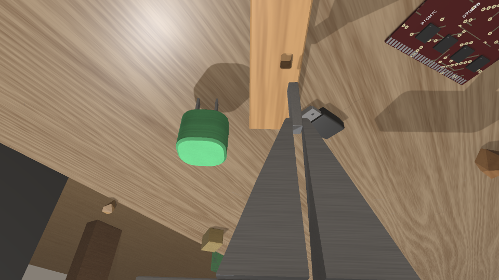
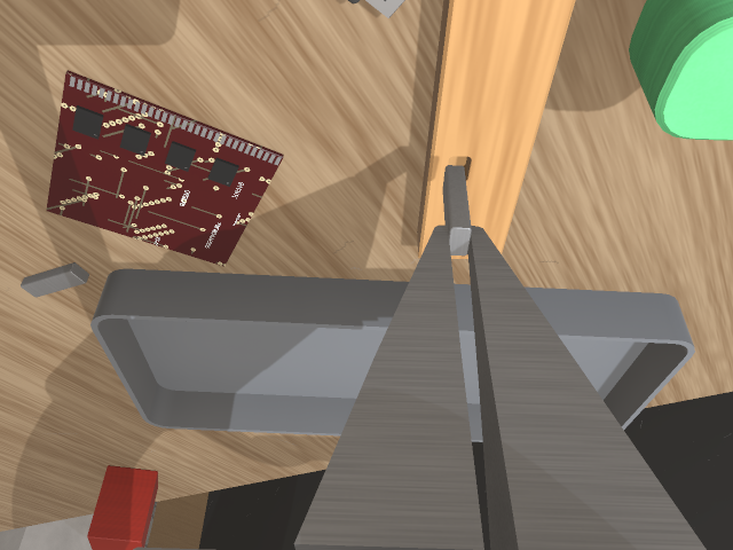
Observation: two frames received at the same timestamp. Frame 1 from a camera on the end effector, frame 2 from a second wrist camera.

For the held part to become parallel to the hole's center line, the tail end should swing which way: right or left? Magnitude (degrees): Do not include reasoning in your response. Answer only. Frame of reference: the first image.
0°

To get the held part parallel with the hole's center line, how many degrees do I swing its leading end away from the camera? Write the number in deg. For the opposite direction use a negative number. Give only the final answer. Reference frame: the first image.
9

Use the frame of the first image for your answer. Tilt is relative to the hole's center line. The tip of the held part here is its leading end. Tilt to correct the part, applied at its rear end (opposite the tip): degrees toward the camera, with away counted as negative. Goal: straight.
9°

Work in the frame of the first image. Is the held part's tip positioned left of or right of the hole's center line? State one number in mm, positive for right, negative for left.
1.9

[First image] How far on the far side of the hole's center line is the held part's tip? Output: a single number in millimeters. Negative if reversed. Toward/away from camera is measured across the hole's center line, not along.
8.1

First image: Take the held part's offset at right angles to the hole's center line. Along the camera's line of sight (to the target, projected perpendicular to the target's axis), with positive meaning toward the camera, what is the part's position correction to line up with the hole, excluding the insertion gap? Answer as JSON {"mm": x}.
{"mm": 8.1}
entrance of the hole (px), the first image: (286, 61)
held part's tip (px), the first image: (292, 87)
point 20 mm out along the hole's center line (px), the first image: (288, 86)
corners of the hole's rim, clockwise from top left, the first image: (281, 53), (293, 53), (291, 69), (280, 68)
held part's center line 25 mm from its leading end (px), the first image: (296, 126)
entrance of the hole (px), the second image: (458, 169)
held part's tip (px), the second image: (453, 178)
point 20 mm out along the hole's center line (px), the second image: (463, 219)
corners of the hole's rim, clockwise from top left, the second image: (449, 156), (471, 157), (467, 182), (445, 182)
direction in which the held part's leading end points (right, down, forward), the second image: [0.06, -0.68, 0.73]
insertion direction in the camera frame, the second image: [0.03, -0.79, 0.62]
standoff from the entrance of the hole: 12.0 mm
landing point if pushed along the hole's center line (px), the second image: (450, 149)
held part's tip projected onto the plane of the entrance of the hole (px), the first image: (291, 72)

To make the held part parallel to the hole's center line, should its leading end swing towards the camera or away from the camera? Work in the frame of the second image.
towards

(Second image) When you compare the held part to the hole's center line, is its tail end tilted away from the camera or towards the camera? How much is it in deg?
towards, 9°

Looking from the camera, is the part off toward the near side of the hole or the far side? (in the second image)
Near side

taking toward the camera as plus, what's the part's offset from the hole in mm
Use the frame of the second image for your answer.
+8.2 mm
